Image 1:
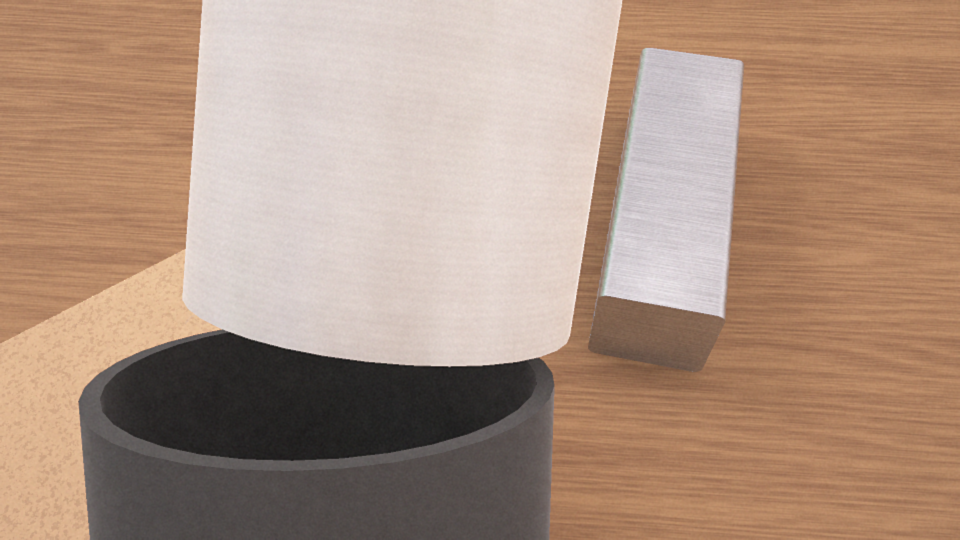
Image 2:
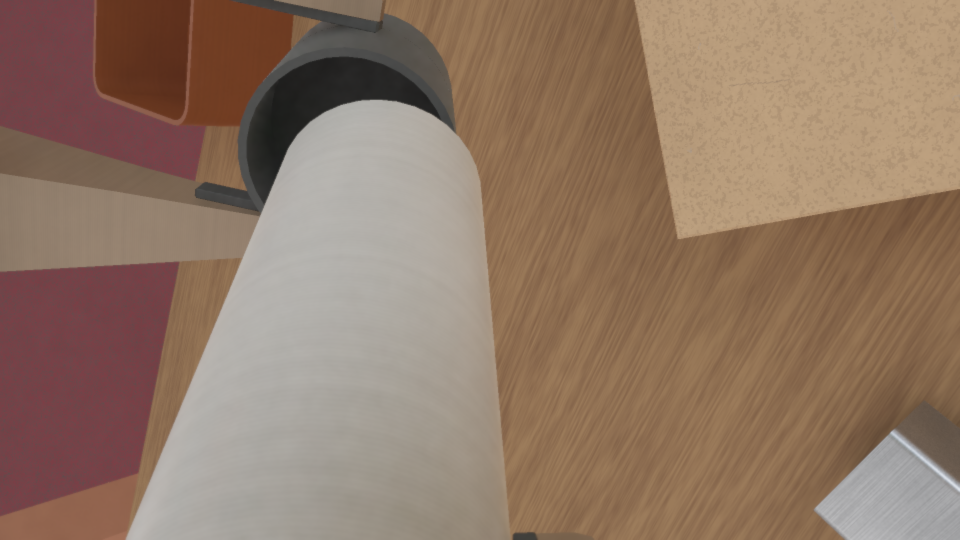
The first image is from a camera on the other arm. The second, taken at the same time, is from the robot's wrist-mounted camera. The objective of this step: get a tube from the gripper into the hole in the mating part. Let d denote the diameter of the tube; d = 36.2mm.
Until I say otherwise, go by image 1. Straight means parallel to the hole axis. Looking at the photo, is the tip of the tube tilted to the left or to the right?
To the left.

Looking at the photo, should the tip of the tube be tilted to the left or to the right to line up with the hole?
To the right.

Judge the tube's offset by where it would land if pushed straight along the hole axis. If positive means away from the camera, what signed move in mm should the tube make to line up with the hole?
-6 mm
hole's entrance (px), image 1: [328, 373]
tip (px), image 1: [382, 305]
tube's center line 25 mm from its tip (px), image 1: [412, 38]
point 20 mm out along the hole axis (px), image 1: [323, 144]
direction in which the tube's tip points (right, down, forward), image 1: [-0.13, 0.98, 0.17]
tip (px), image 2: [381, 196]
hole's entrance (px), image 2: [349, 159]
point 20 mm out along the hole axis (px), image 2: [337, 196]
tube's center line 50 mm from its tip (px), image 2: [354, 372]
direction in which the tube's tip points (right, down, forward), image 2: [-0.04, -0.53, 0.85]
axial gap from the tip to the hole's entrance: 5 mm
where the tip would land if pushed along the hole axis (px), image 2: [382, 187]
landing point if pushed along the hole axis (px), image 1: [382, 351]
